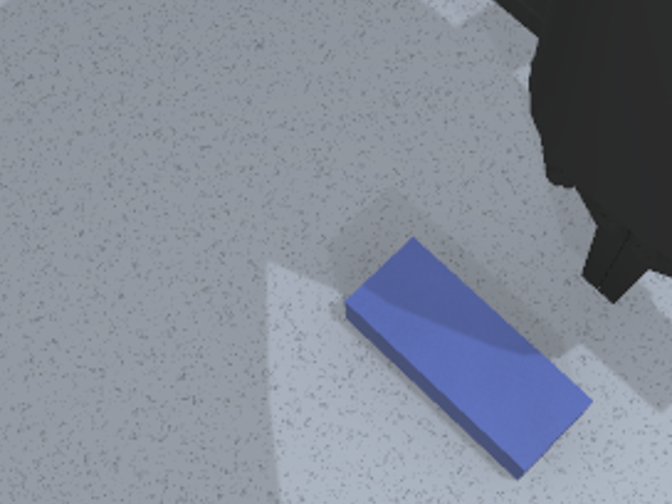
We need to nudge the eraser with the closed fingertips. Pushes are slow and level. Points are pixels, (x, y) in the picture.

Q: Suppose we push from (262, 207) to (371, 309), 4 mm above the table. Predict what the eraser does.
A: It slides along with almost no turn.
